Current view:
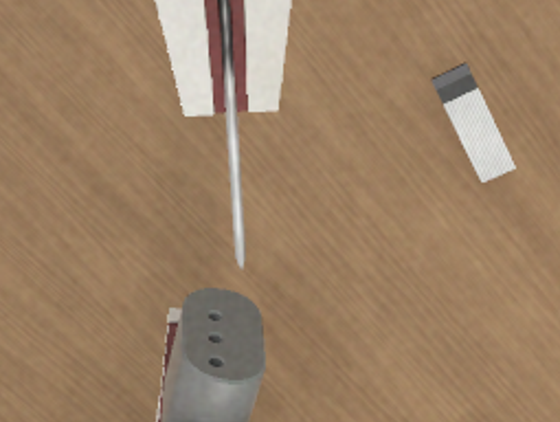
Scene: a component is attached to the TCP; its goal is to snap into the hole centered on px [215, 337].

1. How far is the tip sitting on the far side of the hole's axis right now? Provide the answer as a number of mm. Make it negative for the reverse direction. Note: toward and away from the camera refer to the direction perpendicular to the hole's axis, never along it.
-6
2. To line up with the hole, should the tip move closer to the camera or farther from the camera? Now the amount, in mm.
Farther, 6 mm
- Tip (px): x=241, y=269
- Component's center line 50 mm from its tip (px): x=224, y=7
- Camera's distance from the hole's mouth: 19.7 cm
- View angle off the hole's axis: 51.9°
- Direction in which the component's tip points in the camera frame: [0.05, 0.84, 0.54]
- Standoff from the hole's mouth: 22 mm
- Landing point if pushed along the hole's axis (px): x=217, y=357
